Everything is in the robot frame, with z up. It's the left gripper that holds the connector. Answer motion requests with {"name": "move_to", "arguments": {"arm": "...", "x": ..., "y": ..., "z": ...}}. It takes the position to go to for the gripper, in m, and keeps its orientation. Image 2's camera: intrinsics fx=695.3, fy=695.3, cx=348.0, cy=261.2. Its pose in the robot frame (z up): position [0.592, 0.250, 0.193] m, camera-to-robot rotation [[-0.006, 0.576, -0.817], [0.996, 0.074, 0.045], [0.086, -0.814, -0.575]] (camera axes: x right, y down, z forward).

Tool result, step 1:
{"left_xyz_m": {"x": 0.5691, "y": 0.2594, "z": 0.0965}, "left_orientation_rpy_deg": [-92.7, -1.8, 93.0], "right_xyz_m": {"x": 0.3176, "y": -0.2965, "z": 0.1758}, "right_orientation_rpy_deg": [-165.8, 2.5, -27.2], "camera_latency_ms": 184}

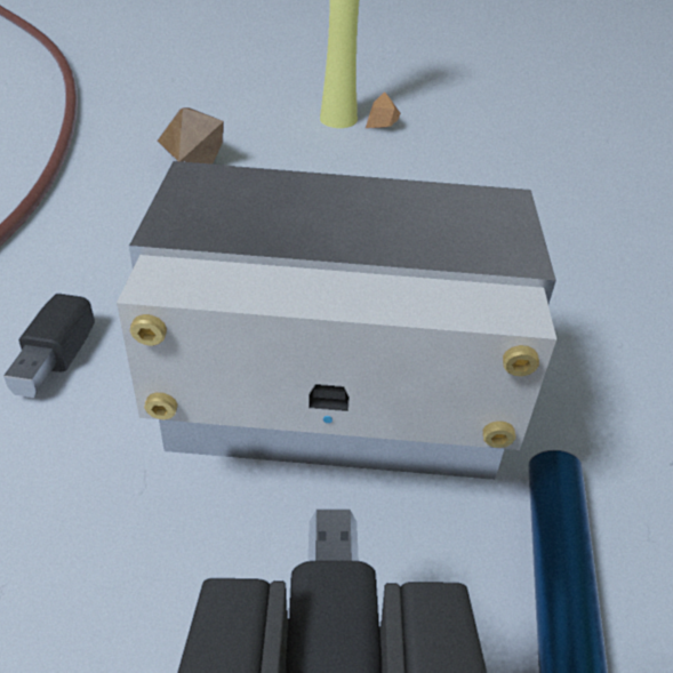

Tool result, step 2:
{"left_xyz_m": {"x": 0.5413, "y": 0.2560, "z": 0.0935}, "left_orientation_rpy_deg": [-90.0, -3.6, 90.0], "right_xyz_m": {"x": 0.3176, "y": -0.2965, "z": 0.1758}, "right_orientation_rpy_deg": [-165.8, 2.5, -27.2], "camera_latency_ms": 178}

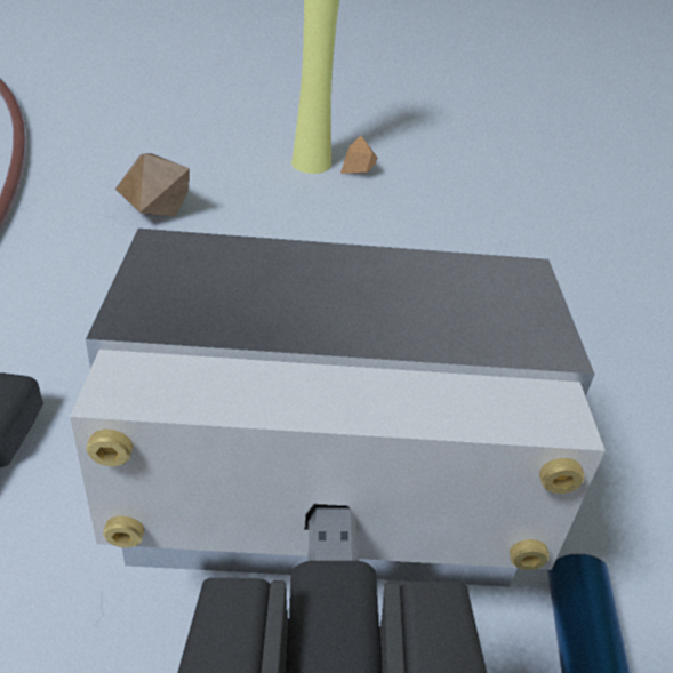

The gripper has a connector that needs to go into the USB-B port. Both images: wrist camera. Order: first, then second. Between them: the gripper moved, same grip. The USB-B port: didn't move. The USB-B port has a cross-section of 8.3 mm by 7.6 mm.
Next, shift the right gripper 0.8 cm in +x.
{"name": "move_to", "arguments": {"arm": "right", "x": 0.3256, "y": -0.2965, "z": 0.1758}}

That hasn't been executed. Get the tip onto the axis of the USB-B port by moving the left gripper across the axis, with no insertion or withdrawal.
{"name": "move_to", "arguments": {"arm": "left", "x": 0.5413, "y": 0.2554, "z": 0.0940}}

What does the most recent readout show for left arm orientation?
[-90.0, -3.6, 90.0]
